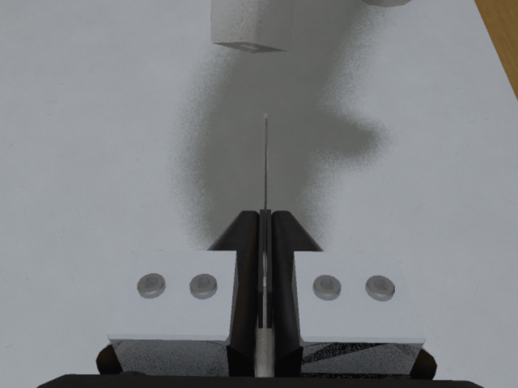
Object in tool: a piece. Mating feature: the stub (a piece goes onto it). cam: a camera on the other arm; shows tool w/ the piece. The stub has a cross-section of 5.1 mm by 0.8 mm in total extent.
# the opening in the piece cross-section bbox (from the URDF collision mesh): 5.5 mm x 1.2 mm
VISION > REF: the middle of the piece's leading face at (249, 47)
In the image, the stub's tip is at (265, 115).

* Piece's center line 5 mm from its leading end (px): (250, 21)
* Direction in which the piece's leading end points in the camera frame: [-0.07, 0.88, 0.47]
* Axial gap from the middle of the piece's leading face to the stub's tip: 14.8 mm
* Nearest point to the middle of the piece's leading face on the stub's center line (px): (266, 47)
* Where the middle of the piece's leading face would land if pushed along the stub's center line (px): (250, 115)
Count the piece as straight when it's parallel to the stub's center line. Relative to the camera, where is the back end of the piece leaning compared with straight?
Toward the camera
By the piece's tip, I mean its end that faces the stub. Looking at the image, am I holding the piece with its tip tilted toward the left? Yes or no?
Yes
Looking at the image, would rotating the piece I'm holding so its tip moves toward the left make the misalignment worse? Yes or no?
Yes
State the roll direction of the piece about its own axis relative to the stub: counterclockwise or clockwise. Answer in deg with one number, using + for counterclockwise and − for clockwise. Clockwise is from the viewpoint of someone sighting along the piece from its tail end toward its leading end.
+40.8
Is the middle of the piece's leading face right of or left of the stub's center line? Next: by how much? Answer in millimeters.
3.6 mm left
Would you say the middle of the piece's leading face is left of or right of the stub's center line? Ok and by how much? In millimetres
3.6 mm left
